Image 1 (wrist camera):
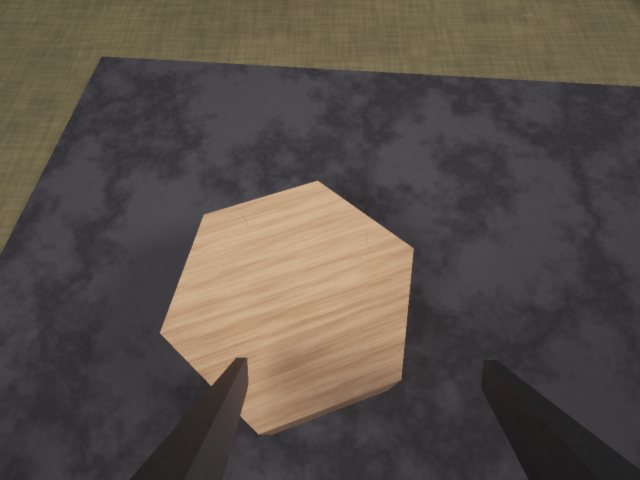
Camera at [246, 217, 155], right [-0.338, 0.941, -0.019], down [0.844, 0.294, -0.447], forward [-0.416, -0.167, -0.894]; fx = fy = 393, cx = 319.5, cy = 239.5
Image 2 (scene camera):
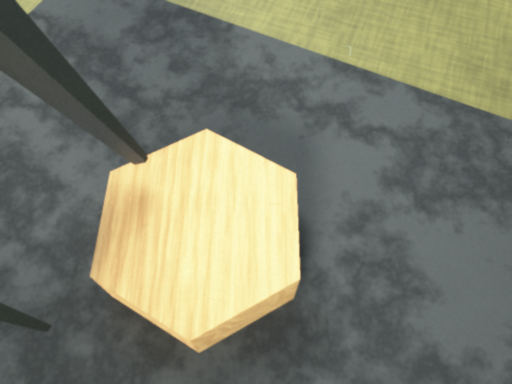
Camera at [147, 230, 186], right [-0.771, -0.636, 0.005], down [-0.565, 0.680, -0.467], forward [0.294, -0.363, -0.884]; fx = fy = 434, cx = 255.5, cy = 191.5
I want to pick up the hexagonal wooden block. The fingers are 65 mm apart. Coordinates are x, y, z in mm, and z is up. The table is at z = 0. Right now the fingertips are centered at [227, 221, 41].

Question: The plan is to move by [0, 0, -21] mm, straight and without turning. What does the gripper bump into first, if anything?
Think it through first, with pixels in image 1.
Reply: Path of the gripper's tip: [364, 371] to [359, 381]
Height above the table: 41 mm to 20 mm
After 10 mm, a finger hits the hexagonal wooden block at [247, 386].
Answer: The hexagonal wooden block

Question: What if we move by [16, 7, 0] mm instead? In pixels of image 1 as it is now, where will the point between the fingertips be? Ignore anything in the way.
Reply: [370, 441]

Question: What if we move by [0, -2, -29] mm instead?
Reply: [350, 381]

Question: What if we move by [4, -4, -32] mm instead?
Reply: [341, 393]
